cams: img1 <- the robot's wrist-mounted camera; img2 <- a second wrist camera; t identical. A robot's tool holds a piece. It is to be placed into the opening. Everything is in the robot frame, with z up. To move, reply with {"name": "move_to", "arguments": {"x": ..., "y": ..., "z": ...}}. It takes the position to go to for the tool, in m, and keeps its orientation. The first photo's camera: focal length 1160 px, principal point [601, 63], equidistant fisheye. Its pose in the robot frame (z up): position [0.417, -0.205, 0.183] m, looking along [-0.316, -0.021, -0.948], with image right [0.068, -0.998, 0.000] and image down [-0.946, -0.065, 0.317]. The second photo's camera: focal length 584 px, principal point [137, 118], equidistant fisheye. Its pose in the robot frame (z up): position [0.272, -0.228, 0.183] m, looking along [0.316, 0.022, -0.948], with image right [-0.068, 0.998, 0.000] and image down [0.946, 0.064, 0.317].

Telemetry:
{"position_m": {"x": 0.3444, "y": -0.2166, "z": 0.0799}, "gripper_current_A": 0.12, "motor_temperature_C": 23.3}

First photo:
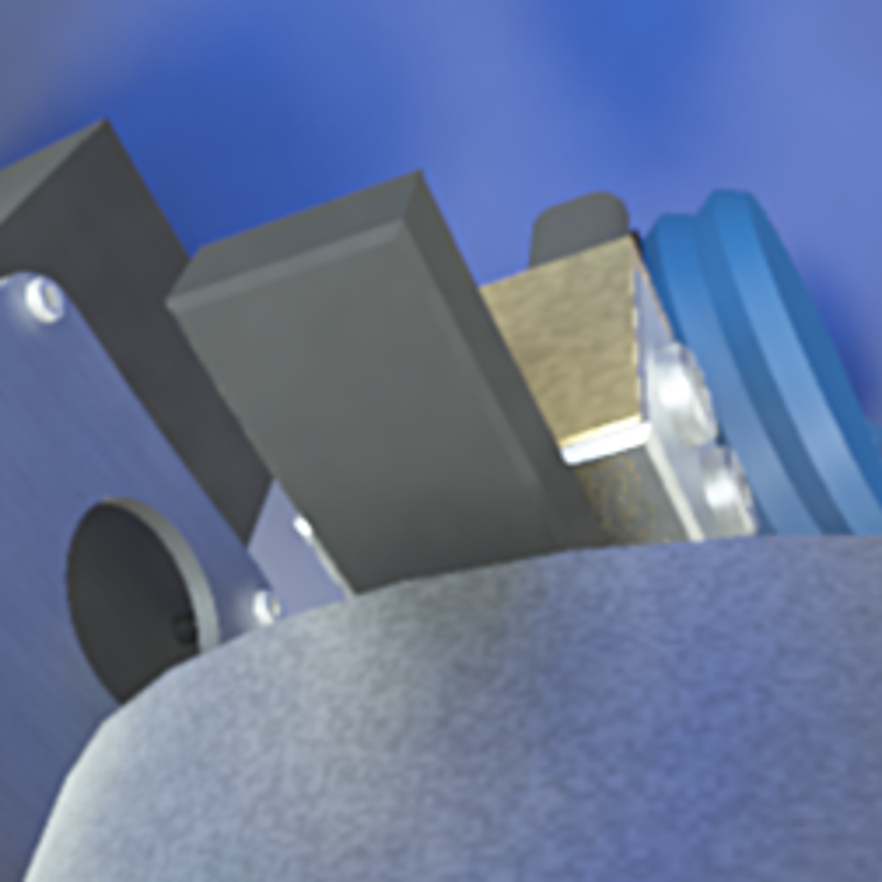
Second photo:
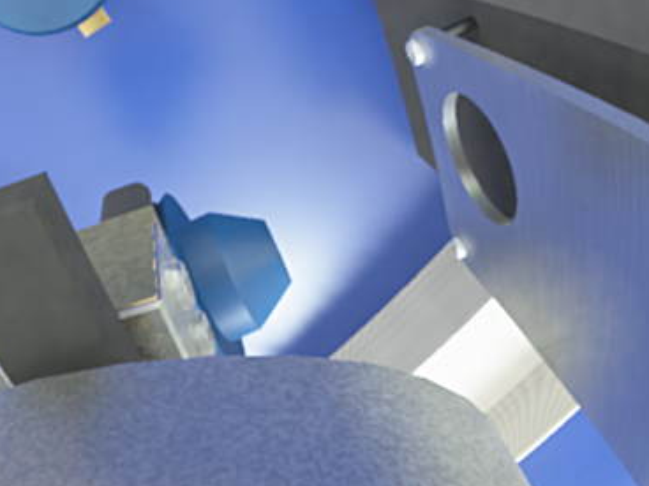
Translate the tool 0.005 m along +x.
{"name": "move_to", "arguments": {"x": 0.3494, "y": -0.2166, "z": 0.0799}}
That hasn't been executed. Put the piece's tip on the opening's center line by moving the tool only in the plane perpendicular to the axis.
{"name": "move_to", "arguments": {"x": 0.3433, "y": -0.2172, "z": 0.0816}}
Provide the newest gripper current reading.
0.12 A
